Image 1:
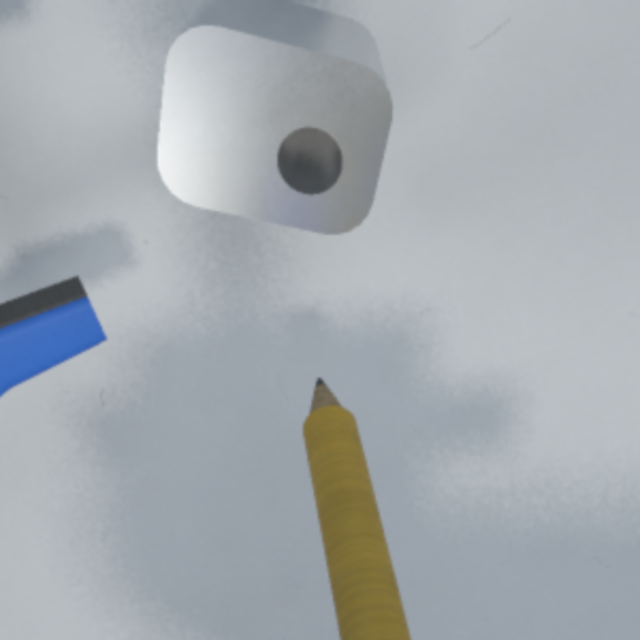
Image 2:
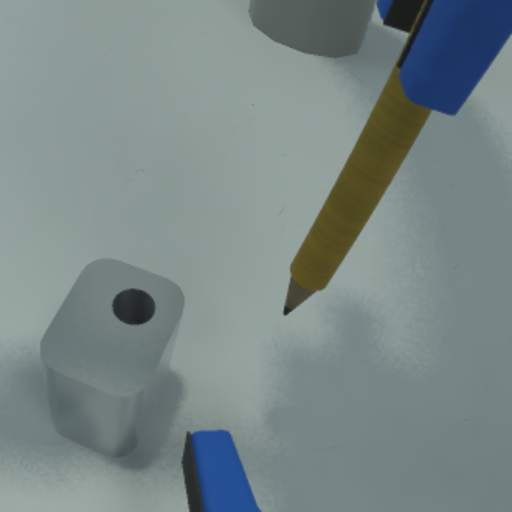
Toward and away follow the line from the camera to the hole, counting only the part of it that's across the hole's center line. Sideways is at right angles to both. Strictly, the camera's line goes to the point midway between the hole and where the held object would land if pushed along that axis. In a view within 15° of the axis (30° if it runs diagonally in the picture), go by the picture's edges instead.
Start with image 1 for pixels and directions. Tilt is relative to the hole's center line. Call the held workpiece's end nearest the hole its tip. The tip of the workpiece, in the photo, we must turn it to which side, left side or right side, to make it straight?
right
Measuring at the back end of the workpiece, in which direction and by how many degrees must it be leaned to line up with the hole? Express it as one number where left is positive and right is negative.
+7°
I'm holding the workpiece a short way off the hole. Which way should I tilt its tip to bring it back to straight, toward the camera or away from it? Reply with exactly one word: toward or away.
away
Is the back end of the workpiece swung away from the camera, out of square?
Yes
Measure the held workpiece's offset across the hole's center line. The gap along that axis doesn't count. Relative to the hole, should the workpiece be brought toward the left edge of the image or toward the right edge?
It should be brought toward the left edge.
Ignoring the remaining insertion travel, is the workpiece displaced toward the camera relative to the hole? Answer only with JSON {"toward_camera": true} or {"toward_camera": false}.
{"toward_camera": false}
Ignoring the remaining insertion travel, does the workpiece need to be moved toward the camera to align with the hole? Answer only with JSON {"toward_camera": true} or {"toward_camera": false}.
{"toward_camera": true}
